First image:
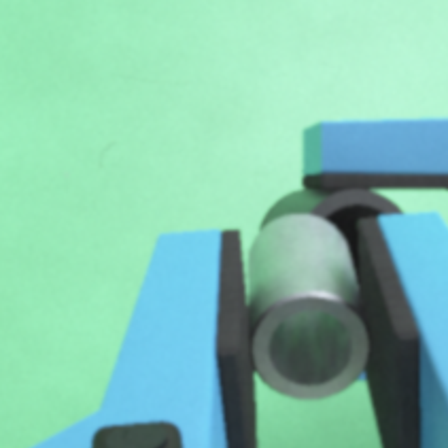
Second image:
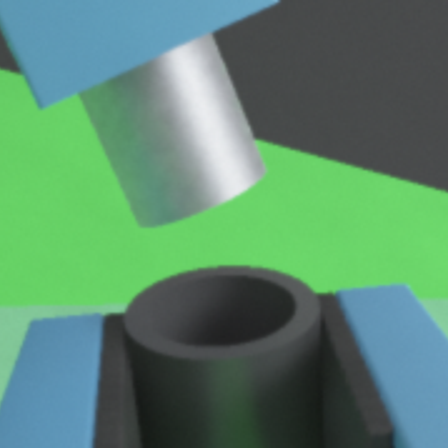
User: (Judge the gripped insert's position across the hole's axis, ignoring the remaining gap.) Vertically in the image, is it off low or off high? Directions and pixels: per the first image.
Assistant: Low

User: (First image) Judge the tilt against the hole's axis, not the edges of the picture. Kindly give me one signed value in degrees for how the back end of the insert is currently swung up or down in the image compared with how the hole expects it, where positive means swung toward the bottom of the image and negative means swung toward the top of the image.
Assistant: +20.2°

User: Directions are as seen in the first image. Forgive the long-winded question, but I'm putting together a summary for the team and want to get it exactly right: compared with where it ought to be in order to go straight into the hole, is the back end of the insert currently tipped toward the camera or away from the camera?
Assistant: Toward

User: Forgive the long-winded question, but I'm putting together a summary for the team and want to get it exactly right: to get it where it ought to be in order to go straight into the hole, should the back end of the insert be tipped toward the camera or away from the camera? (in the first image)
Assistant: Away

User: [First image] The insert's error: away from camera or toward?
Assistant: Toward the camera.

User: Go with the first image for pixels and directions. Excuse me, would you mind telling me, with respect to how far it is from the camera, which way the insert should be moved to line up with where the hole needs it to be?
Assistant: Farther from the camera
